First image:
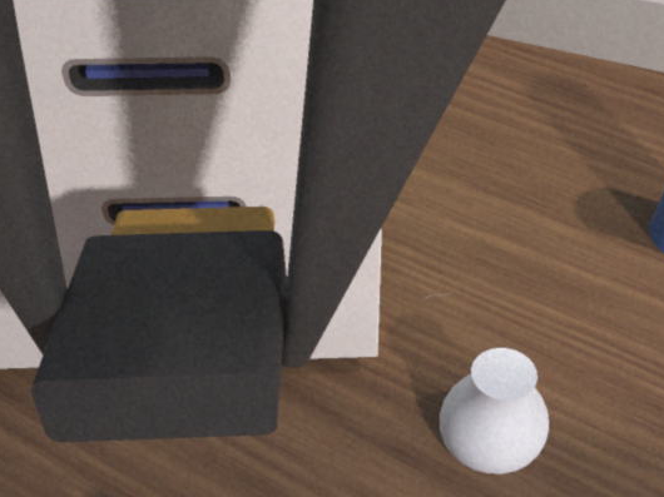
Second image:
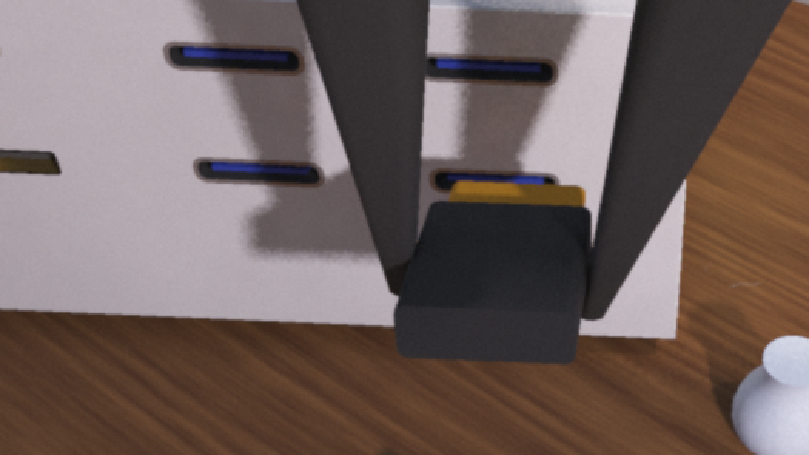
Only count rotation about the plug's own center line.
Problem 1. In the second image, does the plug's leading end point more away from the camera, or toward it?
Away
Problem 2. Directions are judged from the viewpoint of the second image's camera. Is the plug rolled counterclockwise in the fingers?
Yes
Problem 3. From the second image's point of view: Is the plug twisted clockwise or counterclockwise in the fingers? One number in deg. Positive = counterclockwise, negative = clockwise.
8
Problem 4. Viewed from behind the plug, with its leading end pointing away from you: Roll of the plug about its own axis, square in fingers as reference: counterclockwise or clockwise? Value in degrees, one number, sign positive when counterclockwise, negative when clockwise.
8
